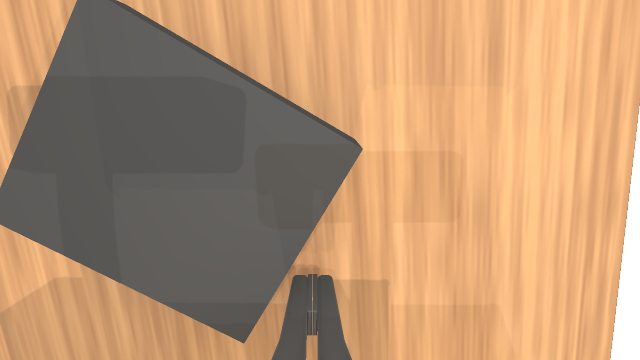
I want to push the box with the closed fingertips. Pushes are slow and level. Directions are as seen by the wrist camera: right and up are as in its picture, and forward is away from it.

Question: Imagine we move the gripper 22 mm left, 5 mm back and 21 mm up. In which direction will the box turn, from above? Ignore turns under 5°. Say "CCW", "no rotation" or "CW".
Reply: no rotation
